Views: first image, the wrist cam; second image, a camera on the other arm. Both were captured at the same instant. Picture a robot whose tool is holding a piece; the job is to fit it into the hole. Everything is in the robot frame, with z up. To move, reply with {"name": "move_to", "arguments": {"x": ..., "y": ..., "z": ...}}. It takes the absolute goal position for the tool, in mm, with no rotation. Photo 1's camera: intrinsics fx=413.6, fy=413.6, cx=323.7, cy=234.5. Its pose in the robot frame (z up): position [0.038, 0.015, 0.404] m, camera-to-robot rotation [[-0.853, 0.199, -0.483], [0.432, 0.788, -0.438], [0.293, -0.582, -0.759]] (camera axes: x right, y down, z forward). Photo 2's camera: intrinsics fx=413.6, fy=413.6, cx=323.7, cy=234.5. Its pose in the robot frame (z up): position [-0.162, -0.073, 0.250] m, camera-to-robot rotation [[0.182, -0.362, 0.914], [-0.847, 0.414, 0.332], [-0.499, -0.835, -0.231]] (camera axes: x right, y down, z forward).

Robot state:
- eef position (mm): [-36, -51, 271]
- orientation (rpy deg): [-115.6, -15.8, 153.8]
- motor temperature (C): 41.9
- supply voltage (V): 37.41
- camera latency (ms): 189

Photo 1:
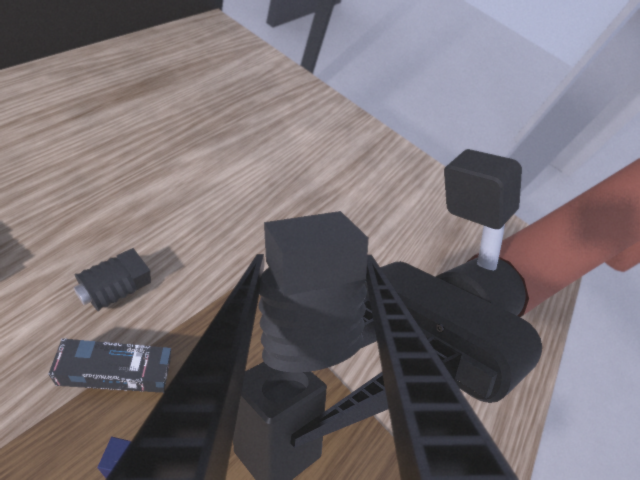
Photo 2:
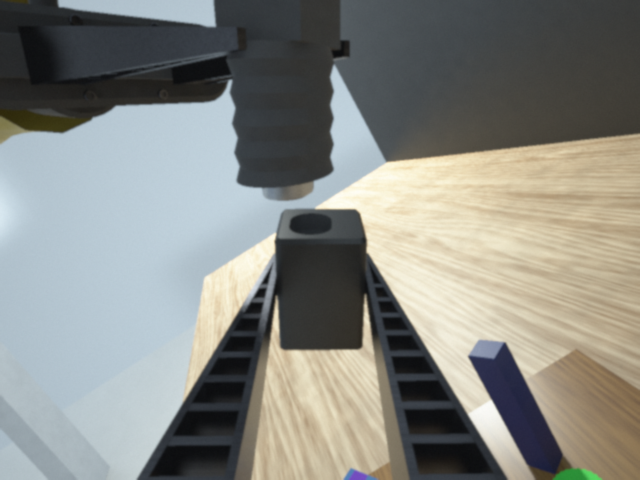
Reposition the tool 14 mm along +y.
{"name": "move_to", "arguments": {"x": -36, "y": -37, "z": 271}}

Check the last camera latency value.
189 ms

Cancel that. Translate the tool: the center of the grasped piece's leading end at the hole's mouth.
{"name": "move_to", "arguments": {"x": -25, "y": -48, "z": 256}}
